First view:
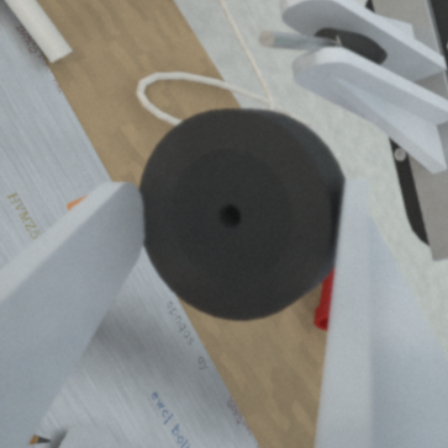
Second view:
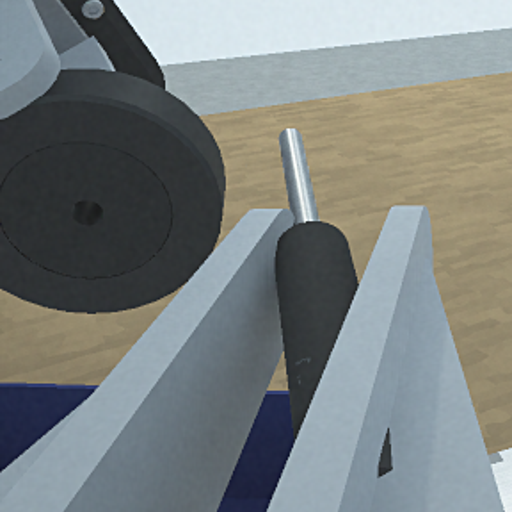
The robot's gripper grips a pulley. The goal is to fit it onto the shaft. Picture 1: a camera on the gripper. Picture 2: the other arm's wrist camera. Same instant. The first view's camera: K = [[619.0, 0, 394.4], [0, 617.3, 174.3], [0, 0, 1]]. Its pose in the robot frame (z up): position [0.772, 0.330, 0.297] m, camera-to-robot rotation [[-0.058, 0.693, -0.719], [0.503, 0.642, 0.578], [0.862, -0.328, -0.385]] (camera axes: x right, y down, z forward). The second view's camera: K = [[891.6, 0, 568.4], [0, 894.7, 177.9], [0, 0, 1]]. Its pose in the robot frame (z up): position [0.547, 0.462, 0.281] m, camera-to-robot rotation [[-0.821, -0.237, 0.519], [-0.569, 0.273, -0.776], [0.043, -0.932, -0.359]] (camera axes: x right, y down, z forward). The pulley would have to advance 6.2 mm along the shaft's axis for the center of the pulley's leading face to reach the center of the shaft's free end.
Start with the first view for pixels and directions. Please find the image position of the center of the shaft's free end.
(266, 38)

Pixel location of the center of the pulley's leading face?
(258, 207)

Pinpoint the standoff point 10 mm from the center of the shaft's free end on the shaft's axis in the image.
(243, 36)

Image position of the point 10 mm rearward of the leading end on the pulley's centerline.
(234, 214)

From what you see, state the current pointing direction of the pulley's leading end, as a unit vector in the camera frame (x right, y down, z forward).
[0.26, -0.09, 0.96]

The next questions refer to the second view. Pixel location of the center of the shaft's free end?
(290, 138)

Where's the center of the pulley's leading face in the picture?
(87, 213)

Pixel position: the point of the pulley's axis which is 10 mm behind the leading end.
(98, 184)

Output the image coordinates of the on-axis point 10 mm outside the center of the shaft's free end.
(285, 114)

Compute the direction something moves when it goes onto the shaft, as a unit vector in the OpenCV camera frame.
[0.34, 0.44, -0.83]

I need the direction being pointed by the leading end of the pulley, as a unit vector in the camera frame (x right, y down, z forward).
[0.27, 0.46, -0.84]

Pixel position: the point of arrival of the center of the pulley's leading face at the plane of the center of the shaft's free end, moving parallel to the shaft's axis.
(83, 231)

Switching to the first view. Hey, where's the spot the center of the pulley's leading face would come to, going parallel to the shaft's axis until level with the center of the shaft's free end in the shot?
(271, 201)

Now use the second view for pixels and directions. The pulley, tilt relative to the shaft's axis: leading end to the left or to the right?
Left

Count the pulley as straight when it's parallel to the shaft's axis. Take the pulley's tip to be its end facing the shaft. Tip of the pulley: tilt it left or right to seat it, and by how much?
Right by 4°

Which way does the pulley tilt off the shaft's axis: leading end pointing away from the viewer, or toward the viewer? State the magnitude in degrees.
Away, 2°

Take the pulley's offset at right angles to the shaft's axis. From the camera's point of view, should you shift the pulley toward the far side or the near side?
The near side

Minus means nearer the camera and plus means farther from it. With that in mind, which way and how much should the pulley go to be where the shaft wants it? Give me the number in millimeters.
-17.9 mm

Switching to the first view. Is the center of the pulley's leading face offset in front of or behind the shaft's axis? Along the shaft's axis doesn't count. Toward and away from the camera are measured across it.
Behind

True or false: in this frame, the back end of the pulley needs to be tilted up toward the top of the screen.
False

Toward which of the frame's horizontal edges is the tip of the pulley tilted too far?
Toward the bottom edge
